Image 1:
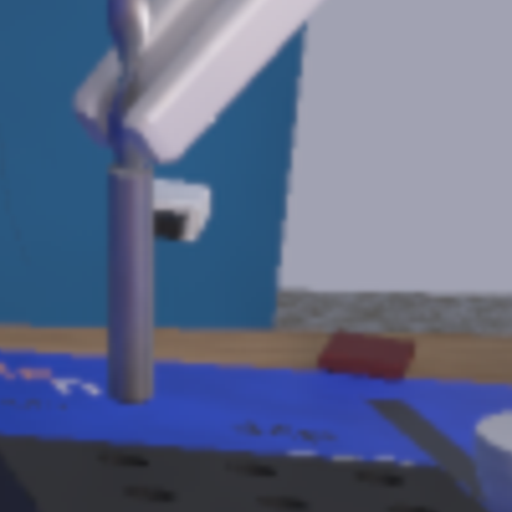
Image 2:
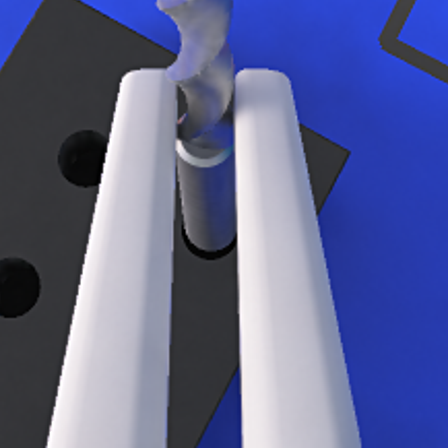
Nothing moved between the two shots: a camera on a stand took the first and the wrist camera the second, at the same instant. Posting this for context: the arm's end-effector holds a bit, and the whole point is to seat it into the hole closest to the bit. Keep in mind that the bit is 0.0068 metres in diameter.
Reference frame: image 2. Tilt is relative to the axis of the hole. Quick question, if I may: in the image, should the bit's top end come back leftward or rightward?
It should come back 2° rightward.
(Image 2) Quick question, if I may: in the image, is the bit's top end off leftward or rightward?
It is off 2° leftward.
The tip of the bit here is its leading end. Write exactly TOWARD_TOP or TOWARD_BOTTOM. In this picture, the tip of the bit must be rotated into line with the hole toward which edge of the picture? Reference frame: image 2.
TOWARD_TOP
